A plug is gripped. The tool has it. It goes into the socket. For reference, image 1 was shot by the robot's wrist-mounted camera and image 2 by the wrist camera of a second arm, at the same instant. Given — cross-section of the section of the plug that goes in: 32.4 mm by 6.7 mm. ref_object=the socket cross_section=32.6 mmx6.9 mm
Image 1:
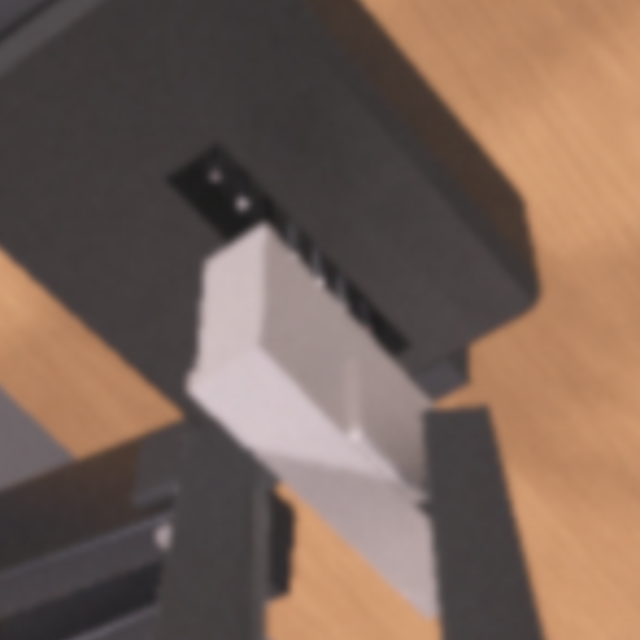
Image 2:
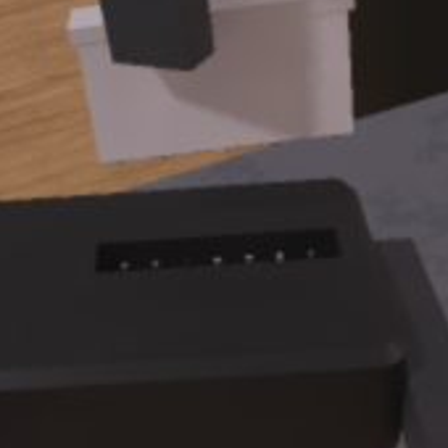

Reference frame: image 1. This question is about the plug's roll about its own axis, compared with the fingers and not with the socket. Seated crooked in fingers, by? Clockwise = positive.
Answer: -32°

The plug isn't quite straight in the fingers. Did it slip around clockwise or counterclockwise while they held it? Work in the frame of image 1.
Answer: It slipped around counterclockwise, 32 degrees.

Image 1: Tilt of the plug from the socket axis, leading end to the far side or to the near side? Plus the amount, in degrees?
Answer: far side, 4°

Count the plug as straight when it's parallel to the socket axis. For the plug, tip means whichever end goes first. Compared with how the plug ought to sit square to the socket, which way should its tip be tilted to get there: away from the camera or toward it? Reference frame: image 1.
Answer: Toward it

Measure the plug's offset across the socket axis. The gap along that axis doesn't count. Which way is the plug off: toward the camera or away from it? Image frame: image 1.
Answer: Toward the camera, 1 mm.

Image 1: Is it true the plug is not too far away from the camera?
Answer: Yes
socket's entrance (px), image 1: (294, 266)
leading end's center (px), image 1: (343, 355)
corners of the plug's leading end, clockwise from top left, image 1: (206, 260), (264, 222), (469, 442), (413, 473)
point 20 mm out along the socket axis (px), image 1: (296, 403)
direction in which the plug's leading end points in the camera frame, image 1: [0.00, -0.62, 0.79]
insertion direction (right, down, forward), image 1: [-0.02, -0.66, 0.75]
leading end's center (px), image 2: (224, 138)
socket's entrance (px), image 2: (216, 250)
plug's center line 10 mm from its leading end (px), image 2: (215, 67)
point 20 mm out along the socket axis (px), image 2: (208, 117)
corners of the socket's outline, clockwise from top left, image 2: (97, 243), (335, 227), (342, 257), (94, 273)
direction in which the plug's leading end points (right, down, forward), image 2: [0.13, 0.86, 0.50]
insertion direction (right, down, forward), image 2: [0.07, 0.85, 0.52]
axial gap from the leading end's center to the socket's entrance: 15 mm
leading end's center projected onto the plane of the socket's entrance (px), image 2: (229, 231)
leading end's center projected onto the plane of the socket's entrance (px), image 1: (338, 257)
